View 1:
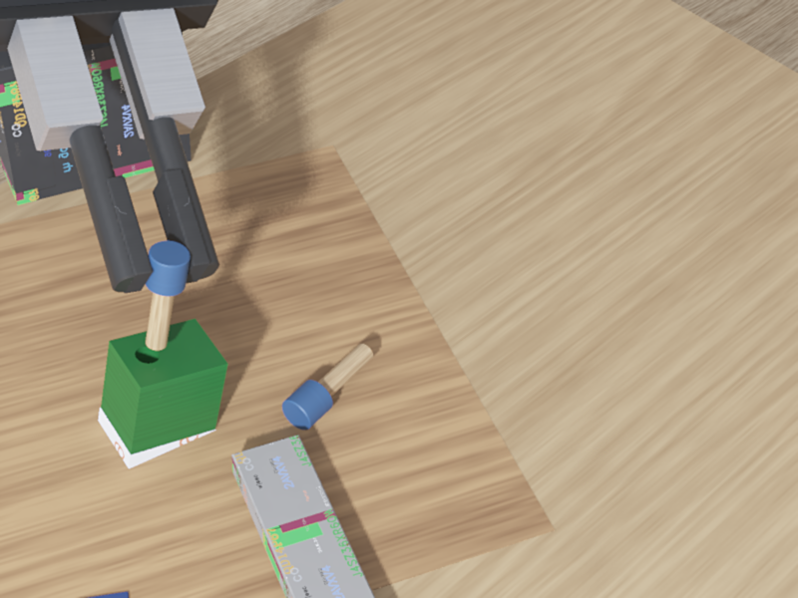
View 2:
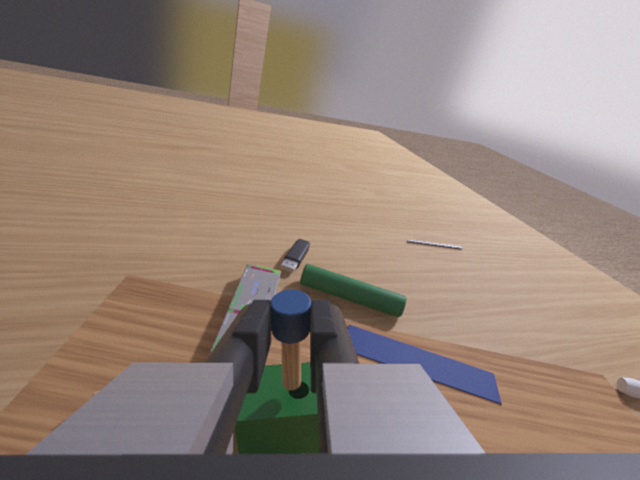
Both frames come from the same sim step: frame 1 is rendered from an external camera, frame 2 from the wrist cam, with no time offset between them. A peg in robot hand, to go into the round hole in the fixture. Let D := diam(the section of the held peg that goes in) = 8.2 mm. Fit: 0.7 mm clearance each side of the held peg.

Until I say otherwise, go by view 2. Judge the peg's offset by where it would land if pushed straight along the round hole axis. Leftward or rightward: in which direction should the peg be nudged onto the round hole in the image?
Rightward

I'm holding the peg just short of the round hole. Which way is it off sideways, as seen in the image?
Left.
